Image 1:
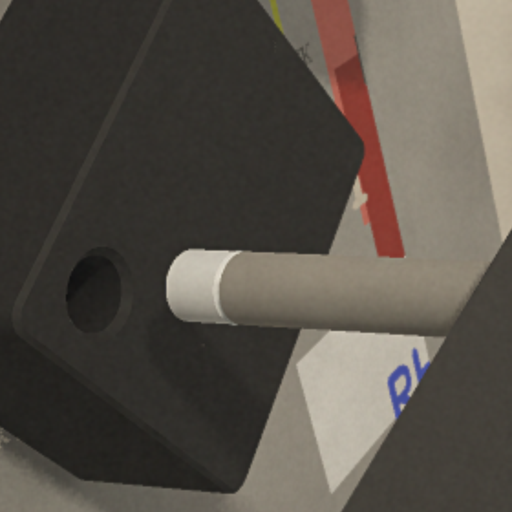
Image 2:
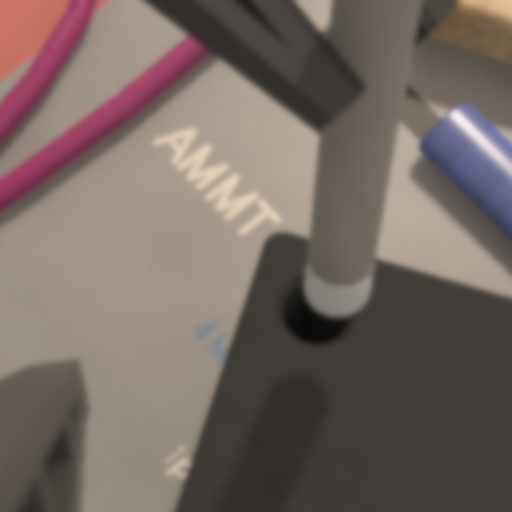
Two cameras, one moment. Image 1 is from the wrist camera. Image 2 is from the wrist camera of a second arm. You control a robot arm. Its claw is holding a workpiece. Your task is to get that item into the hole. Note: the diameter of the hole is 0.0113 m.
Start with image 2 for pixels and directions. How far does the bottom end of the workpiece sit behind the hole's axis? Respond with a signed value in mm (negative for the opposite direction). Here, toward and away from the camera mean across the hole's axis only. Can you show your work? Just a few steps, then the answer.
Image 2: leading end at (336, 290), hole at (316, 310)
Image 1: leading end at (185, 285), hole at (100, 294)
Let g be the gap along the axis, d the offset away from image 2's camera, and s the offset to the right in image 2
s ≈ 2.7 mm
In image 2 it looks 3.5 mm out along the axis: 0.44 g + 0.9 d - 0.01 s = 3.5
In image 1 it looks 11.1 mm out along the axis: 0.76 g - 0.61 d + 0.24 s = 11.1
Solving: g = 12.1 mm, d = -2.0 mm
Answer: -2.0
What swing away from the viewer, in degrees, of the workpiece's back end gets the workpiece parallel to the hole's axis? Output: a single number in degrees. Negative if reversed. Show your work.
If it were straight, the workpiece would be seen about 27° from end-on
It's seen about 29° from end-on
Its back end leans 29 - 27 = 2° away from the viewer, so its leading end points toward the viewer
Answer: -2
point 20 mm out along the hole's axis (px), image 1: (218, 299)
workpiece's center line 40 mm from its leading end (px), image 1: (428, 297)
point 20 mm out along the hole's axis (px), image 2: (326, 252)
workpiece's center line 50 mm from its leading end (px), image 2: (364, 89)
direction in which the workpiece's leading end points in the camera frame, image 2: [-0.01, 0.27, 0.96]
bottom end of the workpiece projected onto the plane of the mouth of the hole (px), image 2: (330, 324)
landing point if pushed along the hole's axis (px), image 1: (115, 282)
